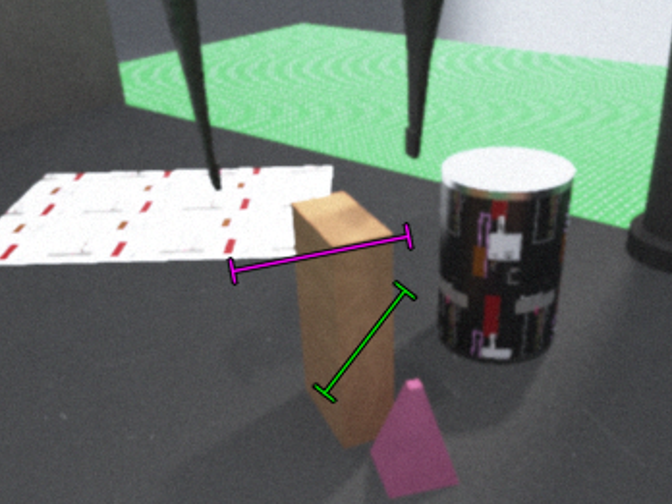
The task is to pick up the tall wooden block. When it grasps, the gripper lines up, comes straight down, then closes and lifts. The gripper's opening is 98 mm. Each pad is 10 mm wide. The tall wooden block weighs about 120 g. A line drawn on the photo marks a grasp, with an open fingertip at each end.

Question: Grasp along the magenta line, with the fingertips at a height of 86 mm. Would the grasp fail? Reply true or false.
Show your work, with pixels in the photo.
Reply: Open fingertips: [232, 271] and [408, 236]
Way in: clear.
The fingers overlap it by 30 mm from their tips.
Width at the pads: 28 mm
Once gripped, the pads press on it head-on.
Weight: about 120 g
Center of mass: [343, 321], 27 mm horizontally from the middle of where it's gripped
The pads can hold that.
Answer: false
